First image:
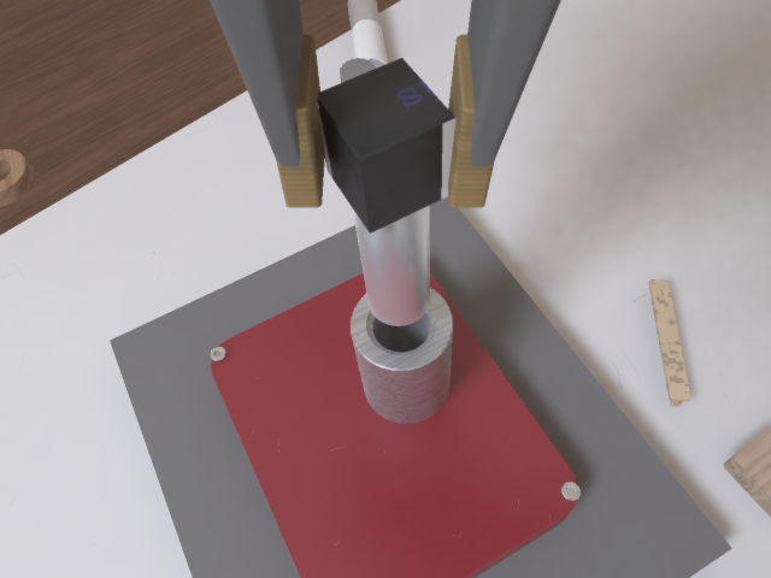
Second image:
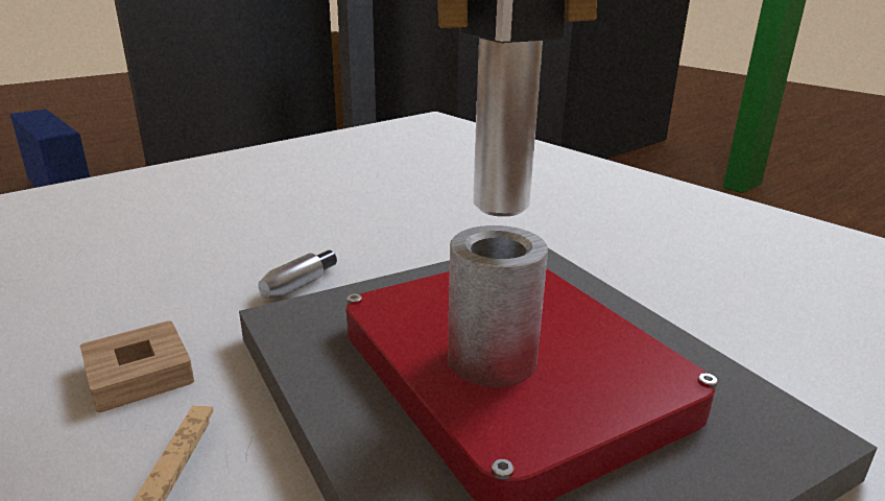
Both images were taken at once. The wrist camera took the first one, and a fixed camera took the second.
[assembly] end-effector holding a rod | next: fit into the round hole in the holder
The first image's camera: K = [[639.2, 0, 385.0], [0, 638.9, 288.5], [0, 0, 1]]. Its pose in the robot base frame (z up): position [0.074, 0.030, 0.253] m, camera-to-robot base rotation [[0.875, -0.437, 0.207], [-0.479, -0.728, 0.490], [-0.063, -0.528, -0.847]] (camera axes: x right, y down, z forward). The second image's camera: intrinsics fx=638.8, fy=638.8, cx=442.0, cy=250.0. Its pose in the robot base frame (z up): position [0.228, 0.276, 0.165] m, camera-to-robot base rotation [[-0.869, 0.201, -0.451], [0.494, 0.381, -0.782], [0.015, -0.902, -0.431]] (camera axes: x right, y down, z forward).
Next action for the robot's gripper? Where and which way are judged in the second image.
It's lined up and straight, so guide it straight in.
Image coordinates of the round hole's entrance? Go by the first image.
[401, 323]
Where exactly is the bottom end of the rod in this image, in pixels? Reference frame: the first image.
[399, 302]
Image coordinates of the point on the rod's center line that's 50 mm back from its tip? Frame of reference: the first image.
[389, 192]
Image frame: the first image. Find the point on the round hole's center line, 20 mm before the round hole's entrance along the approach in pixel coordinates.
[398, 289]
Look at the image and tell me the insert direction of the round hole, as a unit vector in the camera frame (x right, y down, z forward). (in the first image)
[0.06, 0.53, 0.85]
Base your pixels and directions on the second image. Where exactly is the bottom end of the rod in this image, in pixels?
[500, 208]
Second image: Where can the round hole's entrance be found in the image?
[498, 244]
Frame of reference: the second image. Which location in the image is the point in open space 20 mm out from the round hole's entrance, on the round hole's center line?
[502, 187]
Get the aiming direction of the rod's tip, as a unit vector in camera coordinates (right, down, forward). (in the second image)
[-0.01, 0.90, 0.43]
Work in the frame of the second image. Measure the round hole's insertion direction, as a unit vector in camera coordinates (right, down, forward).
[-0.01, 0.90, 0.43]
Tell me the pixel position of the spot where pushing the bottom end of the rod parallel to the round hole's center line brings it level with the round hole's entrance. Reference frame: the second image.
[498, 244]
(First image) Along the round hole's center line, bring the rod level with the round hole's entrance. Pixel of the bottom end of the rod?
[401, 323]
